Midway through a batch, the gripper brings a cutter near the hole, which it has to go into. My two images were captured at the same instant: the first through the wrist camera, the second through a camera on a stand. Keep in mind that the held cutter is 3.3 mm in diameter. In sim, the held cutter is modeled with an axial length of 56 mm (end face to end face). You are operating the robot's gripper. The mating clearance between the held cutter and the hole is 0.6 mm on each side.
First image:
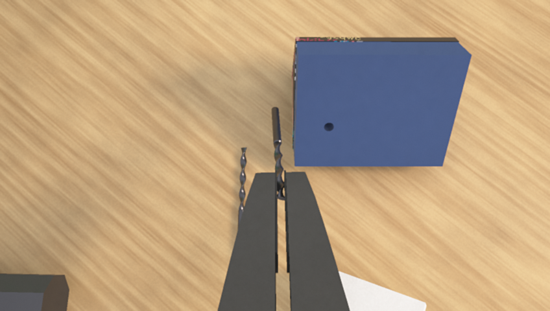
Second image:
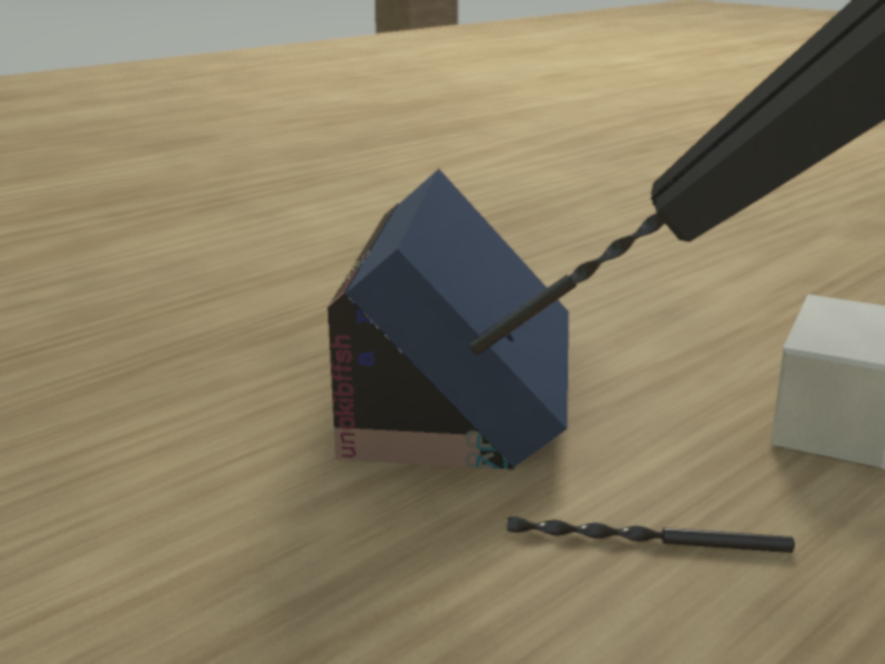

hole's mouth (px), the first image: x=328, y=127
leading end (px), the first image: x=275, y=109
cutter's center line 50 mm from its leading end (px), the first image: x=280, y=185
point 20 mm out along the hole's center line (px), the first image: x=334, y=151
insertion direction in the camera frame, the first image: [0.00, -0.55, 0.83]
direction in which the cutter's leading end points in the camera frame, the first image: [-0.04, -0.61, 0.79]
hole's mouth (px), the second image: x=507, y=334
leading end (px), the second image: x=473, y=349
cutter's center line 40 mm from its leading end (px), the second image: x=634, y=236
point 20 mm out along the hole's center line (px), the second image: x=574, y=281
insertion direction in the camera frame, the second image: [-0.73, 0.59, 0.35]
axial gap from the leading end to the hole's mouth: 0.3 mm
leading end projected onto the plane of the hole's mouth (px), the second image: x=472, y=350
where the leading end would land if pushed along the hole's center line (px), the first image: x=275, y=109
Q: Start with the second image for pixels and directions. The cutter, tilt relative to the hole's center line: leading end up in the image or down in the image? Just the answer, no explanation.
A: up
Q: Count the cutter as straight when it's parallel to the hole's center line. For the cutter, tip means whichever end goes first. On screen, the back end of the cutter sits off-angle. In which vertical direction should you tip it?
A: Up
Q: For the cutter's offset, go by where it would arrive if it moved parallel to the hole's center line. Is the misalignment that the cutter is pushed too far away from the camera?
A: No
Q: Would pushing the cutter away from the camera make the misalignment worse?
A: No
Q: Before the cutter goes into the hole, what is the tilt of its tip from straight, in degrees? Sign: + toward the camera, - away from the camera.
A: +3°
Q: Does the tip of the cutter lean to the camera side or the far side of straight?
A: It leans to the camera side, by 3°.
